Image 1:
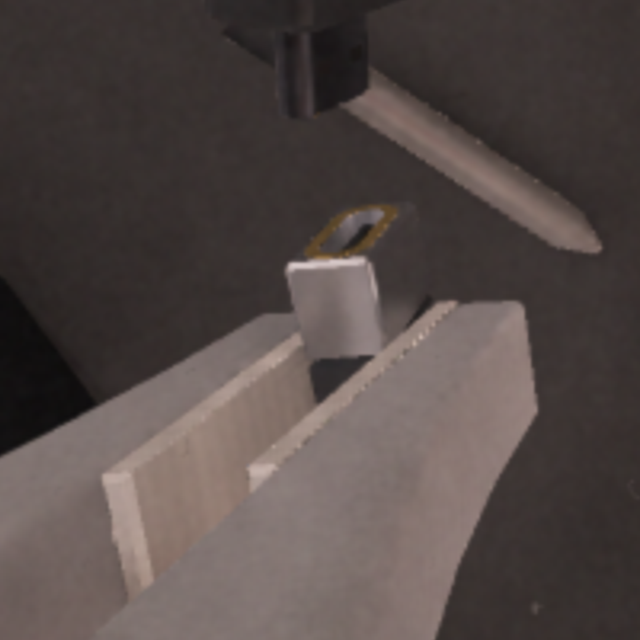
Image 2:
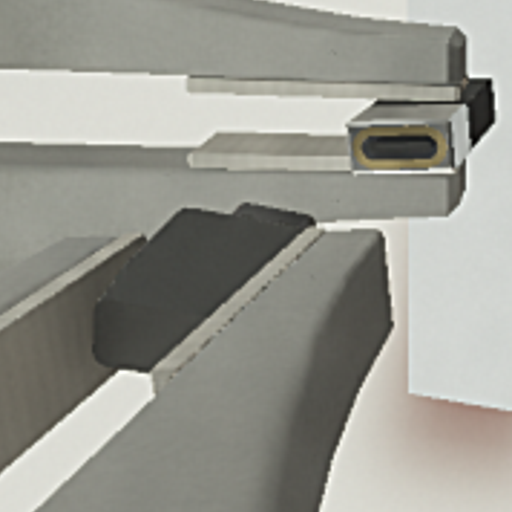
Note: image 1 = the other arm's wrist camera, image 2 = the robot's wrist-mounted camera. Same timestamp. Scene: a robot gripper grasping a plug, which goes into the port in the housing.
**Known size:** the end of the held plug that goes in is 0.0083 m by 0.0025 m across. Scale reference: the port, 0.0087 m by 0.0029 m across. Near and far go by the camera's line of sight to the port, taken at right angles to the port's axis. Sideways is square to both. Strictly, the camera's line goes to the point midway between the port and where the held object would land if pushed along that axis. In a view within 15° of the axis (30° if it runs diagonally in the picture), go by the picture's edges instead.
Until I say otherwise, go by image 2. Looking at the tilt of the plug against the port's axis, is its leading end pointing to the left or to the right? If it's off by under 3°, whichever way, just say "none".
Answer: none
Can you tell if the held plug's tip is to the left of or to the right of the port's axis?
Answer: left
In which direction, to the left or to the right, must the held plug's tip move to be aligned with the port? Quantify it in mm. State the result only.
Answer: 9.2 mm right
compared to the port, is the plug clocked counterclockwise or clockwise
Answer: clockwise
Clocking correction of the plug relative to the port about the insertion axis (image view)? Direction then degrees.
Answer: CCW 14 deg
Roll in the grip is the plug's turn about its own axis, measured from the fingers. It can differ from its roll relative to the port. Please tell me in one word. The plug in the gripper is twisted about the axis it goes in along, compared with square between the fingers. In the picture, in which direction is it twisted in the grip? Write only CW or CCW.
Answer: CW
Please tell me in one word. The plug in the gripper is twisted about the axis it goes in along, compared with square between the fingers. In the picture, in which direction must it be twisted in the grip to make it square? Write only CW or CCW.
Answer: CCW
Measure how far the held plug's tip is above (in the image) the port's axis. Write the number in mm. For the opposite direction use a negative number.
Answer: -3.9
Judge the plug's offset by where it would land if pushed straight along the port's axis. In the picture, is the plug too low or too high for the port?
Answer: It's too low in the picture.
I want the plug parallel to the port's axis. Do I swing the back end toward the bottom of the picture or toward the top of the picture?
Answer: up
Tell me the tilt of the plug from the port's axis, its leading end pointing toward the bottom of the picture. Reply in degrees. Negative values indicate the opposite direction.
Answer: -8
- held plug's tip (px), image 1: [326, 103]
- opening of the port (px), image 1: [352, 230]
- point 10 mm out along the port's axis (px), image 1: [327, 111]
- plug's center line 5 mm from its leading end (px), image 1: [322, 34]
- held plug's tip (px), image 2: [277, 217]
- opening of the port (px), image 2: [399, 147]
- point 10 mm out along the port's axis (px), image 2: [373, 172]
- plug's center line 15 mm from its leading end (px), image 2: [218, 290]
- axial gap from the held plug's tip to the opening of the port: 13.3 mm
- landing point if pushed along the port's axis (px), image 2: [321, 180]
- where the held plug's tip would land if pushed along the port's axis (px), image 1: [362, 276]
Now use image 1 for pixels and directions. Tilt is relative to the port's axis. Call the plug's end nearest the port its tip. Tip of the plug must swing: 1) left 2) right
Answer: 2
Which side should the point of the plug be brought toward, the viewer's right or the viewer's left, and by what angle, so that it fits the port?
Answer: The viewer's right, 7°
